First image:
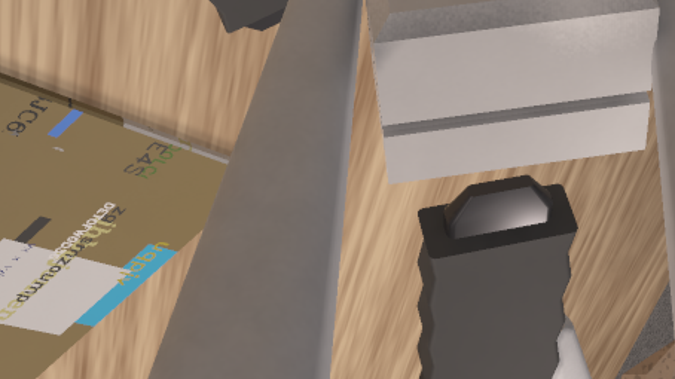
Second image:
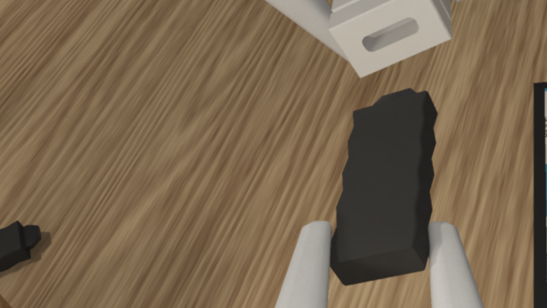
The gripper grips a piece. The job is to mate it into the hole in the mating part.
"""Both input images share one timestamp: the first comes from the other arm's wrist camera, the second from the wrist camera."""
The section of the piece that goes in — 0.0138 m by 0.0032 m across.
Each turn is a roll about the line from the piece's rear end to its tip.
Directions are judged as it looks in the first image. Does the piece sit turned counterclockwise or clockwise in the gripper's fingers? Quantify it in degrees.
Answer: clockwise, 23 degrees
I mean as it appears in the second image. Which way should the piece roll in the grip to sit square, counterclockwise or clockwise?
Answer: clockwise
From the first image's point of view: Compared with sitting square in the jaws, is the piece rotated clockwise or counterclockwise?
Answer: clockwise
